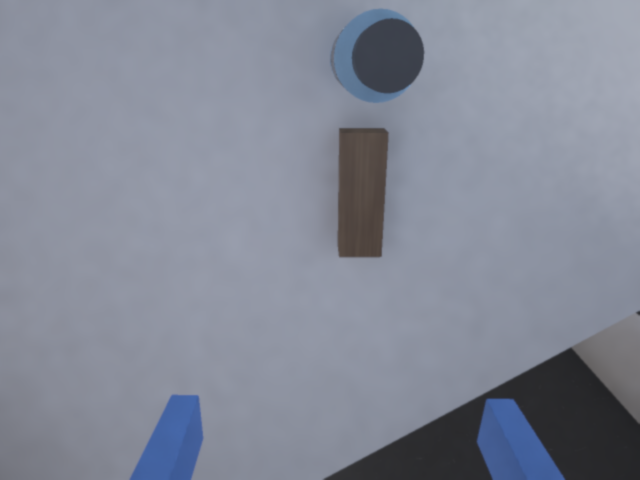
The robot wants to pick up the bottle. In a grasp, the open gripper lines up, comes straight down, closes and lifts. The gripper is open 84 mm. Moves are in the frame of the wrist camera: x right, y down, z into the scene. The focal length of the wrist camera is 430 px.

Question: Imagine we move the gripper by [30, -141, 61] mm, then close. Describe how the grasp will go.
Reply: It's held firmly, and lifts cleanly.

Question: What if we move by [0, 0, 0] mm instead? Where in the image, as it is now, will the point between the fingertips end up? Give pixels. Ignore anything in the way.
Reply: [342, 419]
